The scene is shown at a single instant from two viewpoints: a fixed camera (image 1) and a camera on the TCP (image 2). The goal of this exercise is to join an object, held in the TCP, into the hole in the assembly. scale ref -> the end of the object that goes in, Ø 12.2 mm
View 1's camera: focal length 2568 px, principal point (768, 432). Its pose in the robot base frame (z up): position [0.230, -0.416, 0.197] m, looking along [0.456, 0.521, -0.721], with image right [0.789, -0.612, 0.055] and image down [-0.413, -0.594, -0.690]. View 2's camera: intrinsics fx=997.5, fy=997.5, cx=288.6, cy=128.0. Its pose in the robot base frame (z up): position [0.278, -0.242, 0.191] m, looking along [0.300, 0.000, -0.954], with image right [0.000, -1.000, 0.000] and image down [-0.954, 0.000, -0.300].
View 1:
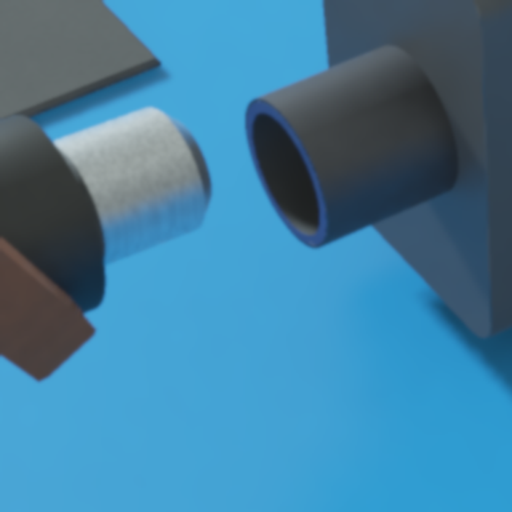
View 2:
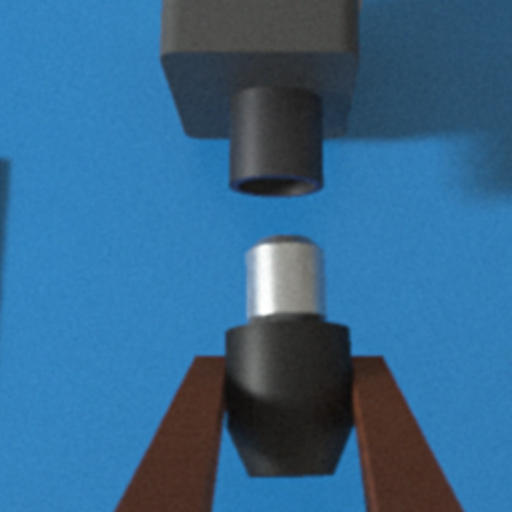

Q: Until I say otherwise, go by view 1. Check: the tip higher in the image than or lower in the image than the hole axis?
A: higher

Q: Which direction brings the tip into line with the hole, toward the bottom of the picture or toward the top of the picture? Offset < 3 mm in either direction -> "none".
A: down

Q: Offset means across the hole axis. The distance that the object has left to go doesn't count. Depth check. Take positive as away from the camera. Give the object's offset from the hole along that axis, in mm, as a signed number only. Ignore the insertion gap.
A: -6.4

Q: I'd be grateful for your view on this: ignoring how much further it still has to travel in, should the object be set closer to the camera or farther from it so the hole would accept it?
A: farther

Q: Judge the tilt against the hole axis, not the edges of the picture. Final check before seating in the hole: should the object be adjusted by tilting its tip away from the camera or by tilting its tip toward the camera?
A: It should be adjusted by tilting its tip 4° toward the camera.

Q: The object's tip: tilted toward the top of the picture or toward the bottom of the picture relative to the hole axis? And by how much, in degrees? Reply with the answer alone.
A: down, 2°
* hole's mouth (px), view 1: (286, 174)
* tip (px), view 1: (188, 163)
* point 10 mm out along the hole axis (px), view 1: (196, 212)
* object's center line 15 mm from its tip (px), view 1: (43, 217)
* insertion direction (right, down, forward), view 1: [0.79, -0.41, 0.46]
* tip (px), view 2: (285, 241)
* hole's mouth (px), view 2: (276, 186)
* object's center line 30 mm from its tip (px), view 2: (290, 441)
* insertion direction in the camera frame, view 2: [0.00, -0.95, 0.30]
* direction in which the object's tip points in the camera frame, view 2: [-0.03, -0.93, 0.36]
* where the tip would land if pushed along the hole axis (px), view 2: (285, 175)
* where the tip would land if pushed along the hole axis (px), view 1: (288, 122)

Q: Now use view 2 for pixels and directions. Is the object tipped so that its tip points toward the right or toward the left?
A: Its tip points toward the left.
